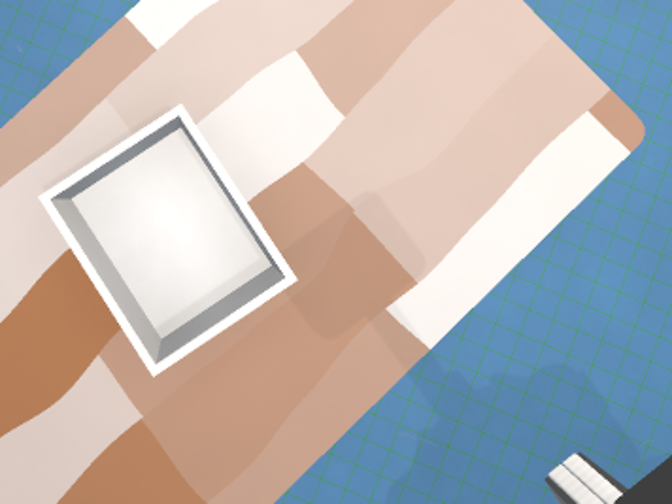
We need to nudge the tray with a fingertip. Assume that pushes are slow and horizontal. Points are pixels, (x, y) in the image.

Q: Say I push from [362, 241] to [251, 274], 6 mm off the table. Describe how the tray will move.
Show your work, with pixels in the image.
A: In the image, it goes mostly left.
The center of mass is at [169, 234].
The push's line passes below the center of mass.
Pushing left, below the center of mass, turns it clockwise.
Answer: It slides, and turns clockwise by about 15° (seen from above).
